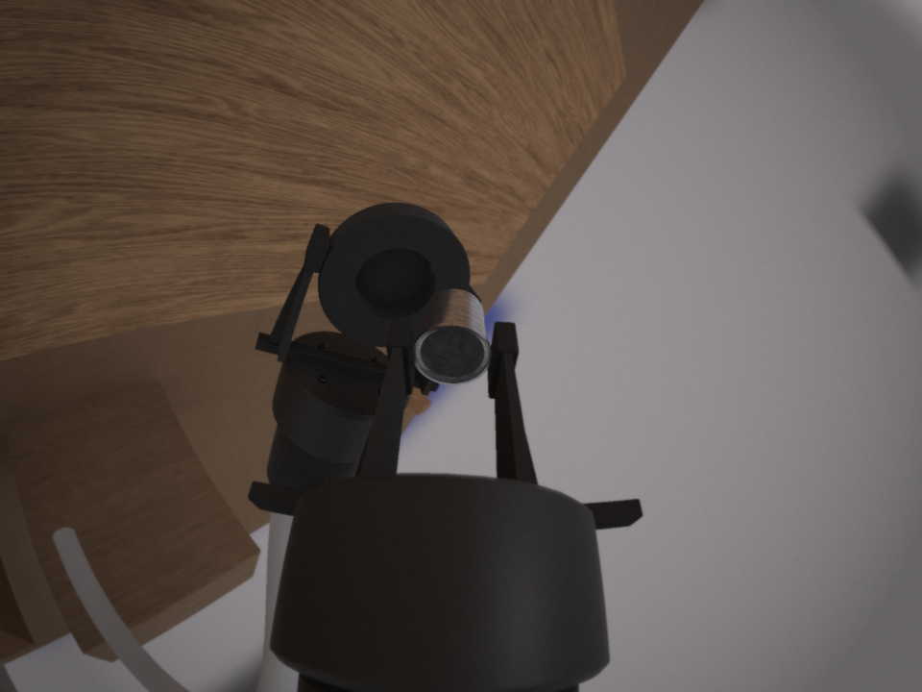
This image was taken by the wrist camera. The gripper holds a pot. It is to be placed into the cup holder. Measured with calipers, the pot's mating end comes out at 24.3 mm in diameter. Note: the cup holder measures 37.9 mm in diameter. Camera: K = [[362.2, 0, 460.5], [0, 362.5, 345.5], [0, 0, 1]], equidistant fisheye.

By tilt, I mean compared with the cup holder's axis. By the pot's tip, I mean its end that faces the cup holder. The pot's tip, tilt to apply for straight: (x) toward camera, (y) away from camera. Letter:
x
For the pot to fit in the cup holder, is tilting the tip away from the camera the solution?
No
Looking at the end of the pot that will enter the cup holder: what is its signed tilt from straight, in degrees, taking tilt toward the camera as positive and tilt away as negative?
-5°
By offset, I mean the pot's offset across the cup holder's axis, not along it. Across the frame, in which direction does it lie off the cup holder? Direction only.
right
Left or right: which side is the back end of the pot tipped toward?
Left
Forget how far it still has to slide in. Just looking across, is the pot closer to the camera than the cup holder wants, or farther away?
farther away
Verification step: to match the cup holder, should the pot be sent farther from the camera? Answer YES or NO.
NO
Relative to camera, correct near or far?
Near
